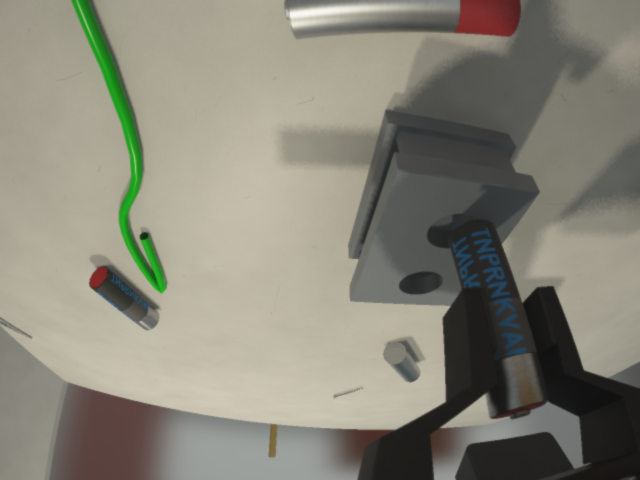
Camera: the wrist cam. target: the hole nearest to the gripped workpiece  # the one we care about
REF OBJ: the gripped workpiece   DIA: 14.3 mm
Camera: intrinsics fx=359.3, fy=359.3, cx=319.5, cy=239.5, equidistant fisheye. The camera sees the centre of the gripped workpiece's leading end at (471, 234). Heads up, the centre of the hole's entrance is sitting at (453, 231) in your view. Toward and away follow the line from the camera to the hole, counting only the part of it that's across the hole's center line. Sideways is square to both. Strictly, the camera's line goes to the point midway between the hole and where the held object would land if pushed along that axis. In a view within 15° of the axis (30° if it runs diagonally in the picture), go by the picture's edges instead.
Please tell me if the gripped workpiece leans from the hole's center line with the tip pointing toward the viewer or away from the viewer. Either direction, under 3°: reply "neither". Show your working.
If it were straight, the gripped workpiece would be seen about 55° from end-on
It's seen about 57° from end-on
Its back end leans 57 - 55 = 2° away from the viewer, so its tip points toward the viewer
Answer: neither
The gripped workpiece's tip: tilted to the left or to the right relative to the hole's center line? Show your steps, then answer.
Tip at (471, 234)
50 mm back along its center line: (519, 411)
If it were straight, that would be at (510, 413)
The difference has a component of 9.1 px to the right
At about 4.36 px/mm, that's 9.1 / 4.36 = 2.1 mm
Its back end leans asin(2.1 / 50) = 2° that way, so its tip points to the left
Answer: left
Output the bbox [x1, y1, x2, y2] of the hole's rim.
[426, 213, 479, 248]
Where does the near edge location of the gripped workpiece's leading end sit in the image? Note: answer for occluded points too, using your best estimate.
(468, 220)
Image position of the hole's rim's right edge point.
(479, 224)
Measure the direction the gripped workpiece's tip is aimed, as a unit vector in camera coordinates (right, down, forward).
[-0.03, -0.80, 0.60]
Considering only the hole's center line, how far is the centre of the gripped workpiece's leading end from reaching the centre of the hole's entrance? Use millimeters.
1.7 mm
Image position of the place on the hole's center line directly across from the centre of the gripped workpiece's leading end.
(454, 236)
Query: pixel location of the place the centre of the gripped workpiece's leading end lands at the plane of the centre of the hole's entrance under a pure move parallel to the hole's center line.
(470, 230)
